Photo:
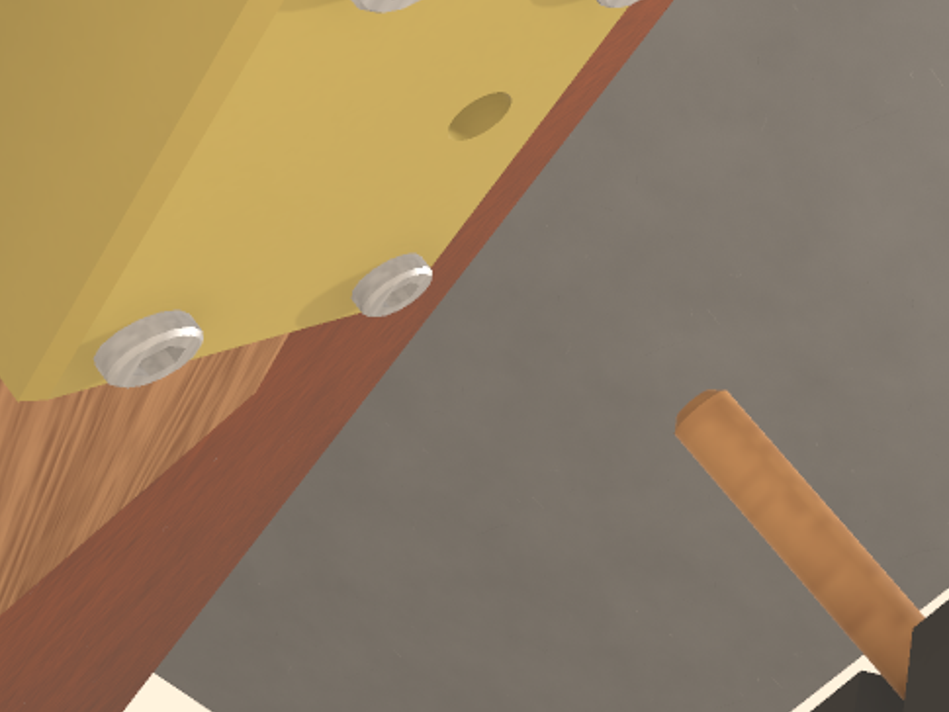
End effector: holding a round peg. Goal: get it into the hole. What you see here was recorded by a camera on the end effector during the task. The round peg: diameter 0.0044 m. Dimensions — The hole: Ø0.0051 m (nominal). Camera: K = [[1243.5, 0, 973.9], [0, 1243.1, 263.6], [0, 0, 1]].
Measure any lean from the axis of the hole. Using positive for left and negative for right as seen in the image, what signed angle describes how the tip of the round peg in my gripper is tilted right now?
2°

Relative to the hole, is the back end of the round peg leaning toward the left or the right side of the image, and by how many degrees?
Toward the right side, 2 degrees

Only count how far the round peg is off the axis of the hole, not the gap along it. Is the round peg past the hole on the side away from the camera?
No

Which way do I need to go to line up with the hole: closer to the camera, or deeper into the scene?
Deeper into the scene.

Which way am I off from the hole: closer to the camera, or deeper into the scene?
Closer to the camera.

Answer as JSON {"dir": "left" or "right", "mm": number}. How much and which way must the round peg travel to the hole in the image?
{"dir": "right", "mm": 1}

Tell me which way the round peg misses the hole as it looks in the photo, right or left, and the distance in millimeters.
Left, 1 millimeter

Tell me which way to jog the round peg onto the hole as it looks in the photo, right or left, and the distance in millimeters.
Right, 1 millimeter
